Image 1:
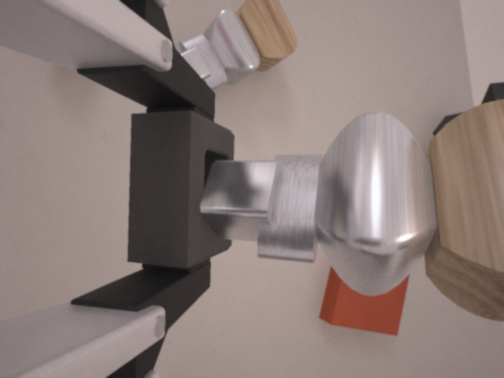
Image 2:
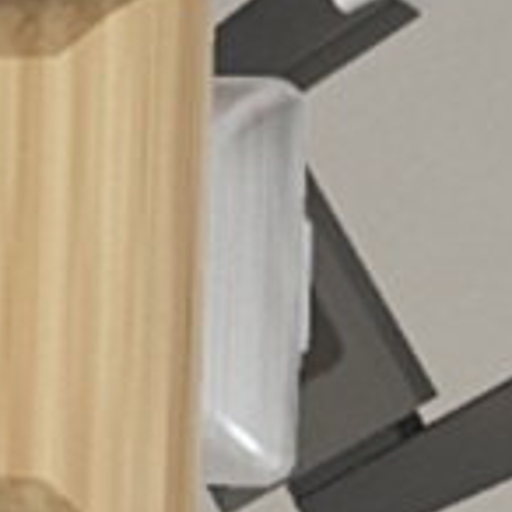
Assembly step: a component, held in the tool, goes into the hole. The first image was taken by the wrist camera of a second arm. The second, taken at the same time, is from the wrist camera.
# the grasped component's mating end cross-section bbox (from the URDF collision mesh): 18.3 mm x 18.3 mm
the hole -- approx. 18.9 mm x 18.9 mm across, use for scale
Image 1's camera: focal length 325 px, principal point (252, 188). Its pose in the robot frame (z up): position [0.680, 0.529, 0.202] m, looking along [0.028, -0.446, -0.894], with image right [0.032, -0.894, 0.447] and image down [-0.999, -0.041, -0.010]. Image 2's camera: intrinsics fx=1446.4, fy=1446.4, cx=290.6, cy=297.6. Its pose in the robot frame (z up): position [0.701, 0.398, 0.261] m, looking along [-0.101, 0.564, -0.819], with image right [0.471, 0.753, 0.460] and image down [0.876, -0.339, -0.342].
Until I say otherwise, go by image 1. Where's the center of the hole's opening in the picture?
(218, 183)

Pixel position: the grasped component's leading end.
(216, 200)

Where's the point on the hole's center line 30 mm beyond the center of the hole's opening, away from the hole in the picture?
(317, 185)

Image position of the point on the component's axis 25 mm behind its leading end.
(299, 203)

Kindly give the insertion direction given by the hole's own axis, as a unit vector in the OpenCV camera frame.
[-0.95, -0.02, 0.30]

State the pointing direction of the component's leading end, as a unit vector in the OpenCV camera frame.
[-0.95, -0.02, 0.32]

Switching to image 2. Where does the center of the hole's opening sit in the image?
(245, 328)

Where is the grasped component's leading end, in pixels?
(238, 285)

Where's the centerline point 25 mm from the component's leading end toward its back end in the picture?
(183, 281)

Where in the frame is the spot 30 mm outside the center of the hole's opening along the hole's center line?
(173, 336)

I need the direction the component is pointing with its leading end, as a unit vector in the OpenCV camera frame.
[0.20, 0.01, 0.98]

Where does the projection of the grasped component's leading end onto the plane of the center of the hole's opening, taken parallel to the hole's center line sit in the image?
(239, 285)

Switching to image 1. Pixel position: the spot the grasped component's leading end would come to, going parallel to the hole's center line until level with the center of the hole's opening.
(215, 200)

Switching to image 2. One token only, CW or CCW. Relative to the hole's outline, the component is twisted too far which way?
CW

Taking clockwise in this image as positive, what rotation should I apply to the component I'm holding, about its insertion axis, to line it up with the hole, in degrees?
-32°

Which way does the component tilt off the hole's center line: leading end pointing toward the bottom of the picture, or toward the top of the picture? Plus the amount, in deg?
1 deg down

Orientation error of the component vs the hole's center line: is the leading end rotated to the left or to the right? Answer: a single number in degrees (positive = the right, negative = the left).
-1

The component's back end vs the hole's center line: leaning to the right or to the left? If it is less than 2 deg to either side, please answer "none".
none

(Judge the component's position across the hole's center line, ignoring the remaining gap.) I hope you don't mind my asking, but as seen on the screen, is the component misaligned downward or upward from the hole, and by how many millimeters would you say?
Upward, 5 mm

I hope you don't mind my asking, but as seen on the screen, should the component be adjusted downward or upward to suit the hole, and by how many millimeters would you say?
Downward, 5 mm

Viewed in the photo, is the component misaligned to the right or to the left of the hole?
Left

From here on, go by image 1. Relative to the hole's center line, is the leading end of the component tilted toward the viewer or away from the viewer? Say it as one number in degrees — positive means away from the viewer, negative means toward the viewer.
+1

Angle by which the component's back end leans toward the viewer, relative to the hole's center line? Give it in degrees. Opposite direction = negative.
+1

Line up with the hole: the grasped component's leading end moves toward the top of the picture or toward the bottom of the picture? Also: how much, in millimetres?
5 mm up

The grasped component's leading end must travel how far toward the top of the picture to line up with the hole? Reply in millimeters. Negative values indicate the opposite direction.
+5
